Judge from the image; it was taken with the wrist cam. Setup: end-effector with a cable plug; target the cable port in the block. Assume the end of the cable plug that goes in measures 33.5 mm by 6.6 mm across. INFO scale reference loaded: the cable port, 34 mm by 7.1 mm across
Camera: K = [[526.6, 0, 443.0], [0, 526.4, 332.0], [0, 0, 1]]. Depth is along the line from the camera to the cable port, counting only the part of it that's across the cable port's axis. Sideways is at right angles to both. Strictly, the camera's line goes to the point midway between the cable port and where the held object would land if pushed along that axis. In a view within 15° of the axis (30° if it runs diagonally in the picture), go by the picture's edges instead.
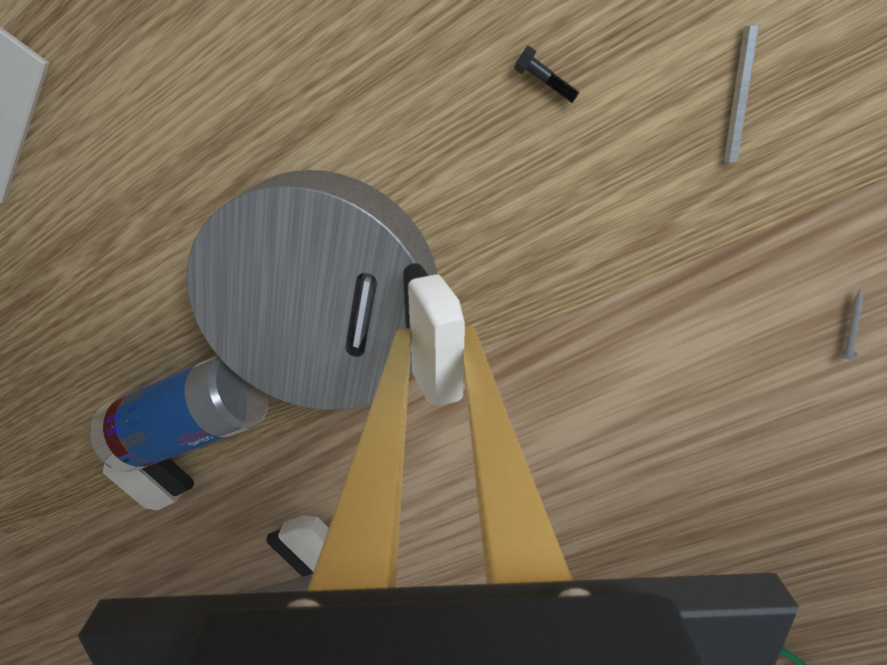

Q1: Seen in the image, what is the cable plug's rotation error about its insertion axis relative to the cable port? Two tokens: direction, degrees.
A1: anticlockwise 14
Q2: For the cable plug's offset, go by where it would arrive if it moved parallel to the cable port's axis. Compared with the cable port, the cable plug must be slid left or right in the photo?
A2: Left
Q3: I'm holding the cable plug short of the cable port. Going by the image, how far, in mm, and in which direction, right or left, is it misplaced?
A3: 15.3 mm, right
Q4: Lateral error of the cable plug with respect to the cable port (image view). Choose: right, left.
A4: Right
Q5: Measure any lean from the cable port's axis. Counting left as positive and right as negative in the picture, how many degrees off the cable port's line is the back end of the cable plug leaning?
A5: -28°
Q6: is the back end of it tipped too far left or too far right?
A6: right
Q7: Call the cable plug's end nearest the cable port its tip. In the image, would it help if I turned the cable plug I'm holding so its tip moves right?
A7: Yes
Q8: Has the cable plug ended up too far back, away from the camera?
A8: No
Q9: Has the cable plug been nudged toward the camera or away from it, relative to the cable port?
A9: Toward it
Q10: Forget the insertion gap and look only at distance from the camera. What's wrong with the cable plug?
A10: Too close to the camera.
